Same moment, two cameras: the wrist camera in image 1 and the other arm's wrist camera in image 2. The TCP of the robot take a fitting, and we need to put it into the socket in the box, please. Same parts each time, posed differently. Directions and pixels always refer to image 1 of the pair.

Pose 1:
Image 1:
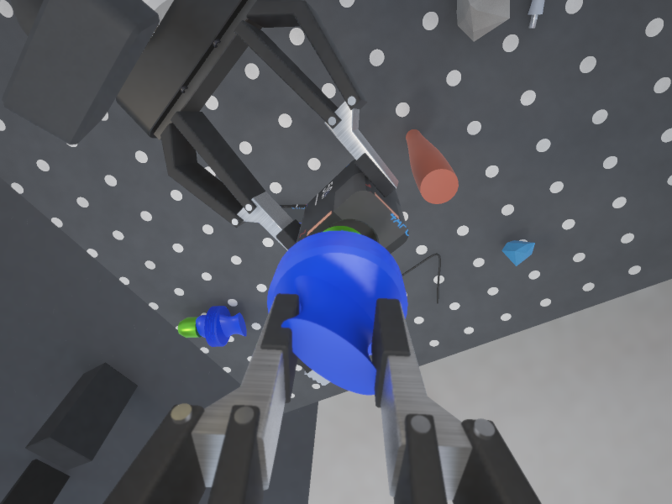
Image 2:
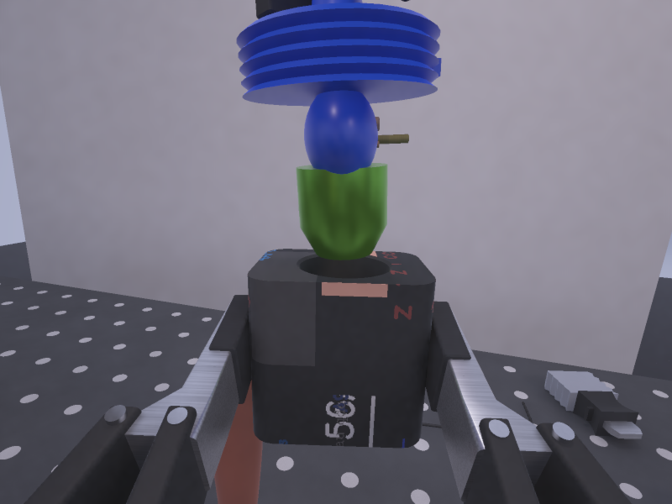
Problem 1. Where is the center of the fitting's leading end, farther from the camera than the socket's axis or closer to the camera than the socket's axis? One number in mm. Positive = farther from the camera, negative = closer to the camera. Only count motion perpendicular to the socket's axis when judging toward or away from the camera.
-5.4
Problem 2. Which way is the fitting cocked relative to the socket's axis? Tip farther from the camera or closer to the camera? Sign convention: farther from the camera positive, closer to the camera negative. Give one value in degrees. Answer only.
5
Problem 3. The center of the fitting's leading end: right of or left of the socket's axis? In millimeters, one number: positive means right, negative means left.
-4.9
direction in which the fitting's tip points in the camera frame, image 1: [0.04, -0.45, 0.89]
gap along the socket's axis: 6.6 mm

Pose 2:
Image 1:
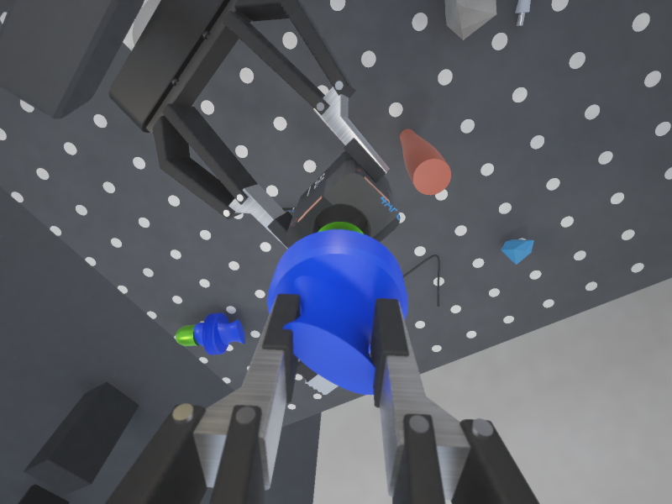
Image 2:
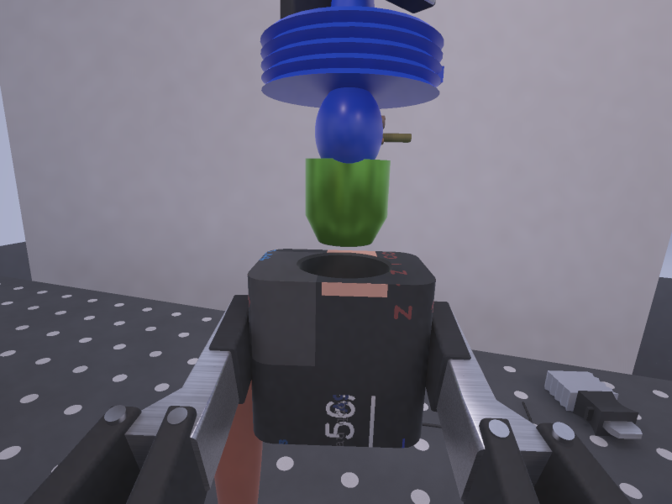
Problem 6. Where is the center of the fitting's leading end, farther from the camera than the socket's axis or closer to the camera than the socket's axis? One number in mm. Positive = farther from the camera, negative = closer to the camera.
0.0
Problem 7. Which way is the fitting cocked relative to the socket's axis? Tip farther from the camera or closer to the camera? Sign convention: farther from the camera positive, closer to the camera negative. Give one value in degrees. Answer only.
0
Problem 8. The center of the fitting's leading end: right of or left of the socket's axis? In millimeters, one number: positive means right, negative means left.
0.0
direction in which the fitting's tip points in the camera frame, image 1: [0.03, -0.48, 0.87]
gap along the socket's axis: 8.7 mm

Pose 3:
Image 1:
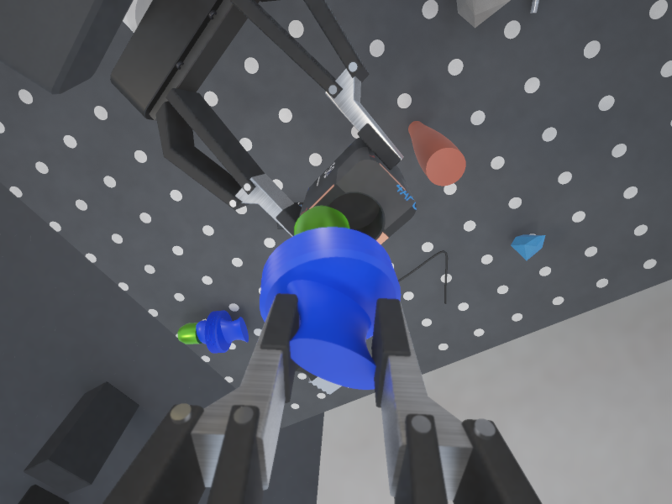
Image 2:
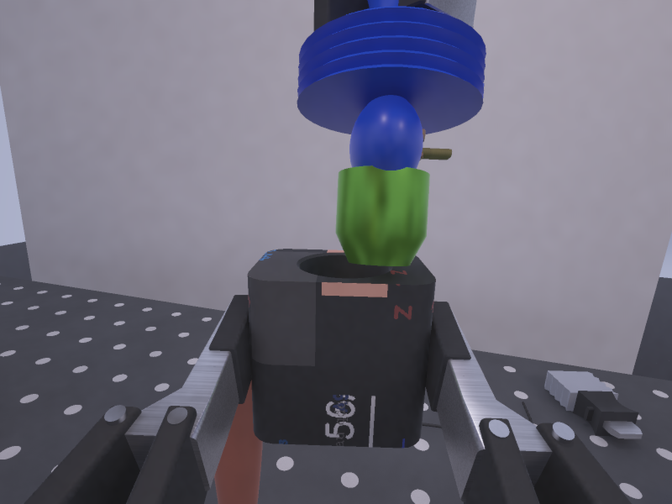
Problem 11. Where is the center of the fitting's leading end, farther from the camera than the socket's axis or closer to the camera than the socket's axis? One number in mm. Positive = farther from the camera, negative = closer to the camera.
-1.0
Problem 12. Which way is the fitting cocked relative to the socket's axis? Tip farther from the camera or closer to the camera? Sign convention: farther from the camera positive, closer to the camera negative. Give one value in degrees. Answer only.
-8
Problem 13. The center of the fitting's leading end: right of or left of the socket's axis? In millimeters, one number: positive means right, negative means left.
-18.4
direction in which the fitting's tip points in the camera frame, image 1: [-0.10, -0.61, 0.79]
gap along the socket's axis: 4.4 mm

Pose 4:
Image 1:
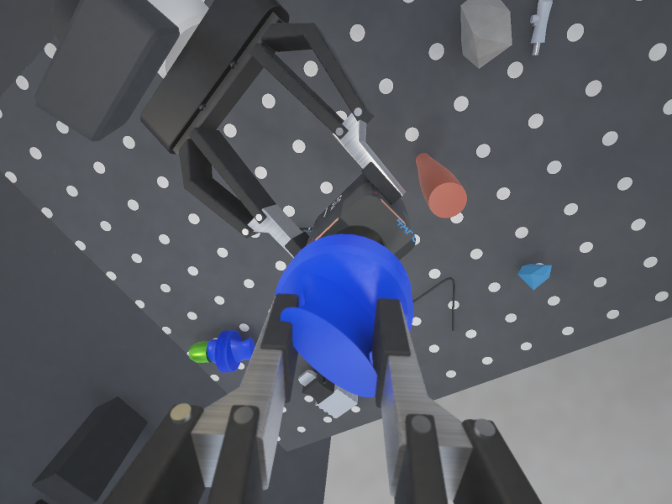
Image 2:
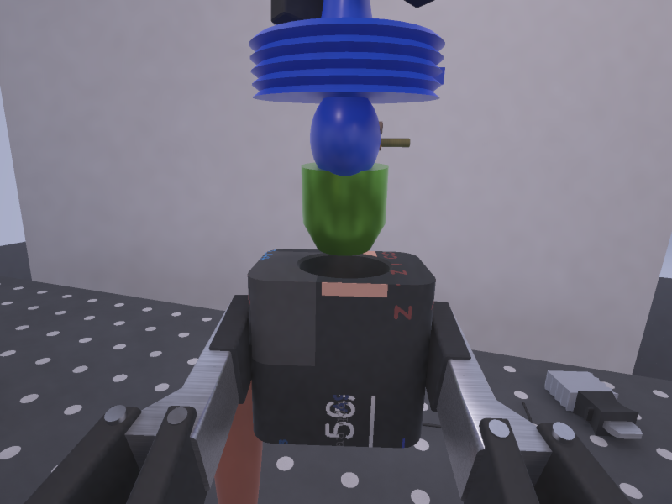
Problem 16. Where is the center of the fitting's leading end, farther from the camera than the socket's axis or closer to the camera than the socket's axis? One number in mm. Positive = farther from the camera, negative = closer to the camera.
-0.7
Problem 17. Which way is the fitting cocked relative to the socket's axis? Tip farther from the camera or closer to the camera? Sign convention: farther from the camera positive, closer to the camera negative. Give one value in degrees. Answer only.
5
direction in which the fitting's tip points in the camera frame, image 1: [0.15, -0.34, 0.93]
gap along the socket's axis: 6.8 mm

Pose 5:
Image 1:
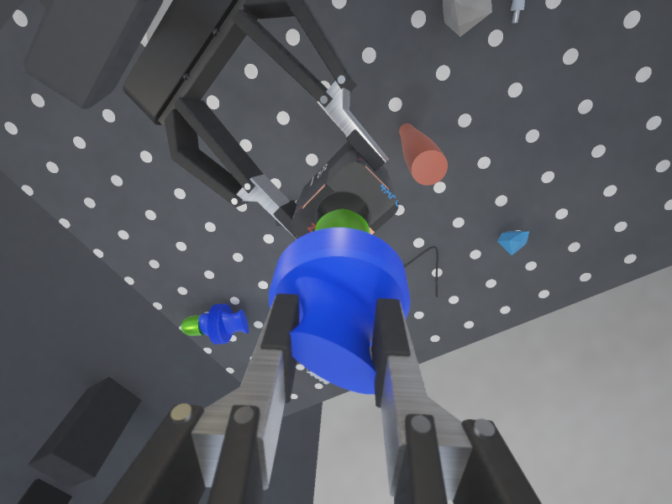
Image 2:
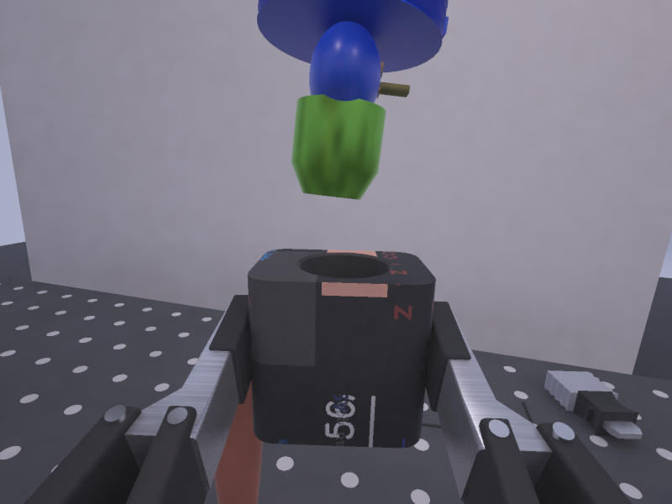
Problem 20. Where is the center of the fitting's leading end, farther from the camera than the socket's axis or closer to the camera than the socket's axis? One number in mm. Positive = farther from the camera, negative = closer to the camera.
-7.1
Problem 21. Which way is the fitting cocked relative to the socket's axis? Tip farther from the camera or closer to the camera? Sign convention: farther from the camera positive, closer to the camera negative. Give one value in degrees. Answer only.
-7
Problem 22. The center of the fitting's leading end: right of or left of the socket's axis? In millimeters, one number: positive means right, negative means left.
0.0
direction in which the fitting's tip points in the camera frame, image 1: [0.04, -0.59, 0.81]
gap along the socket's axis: 25.2 mm
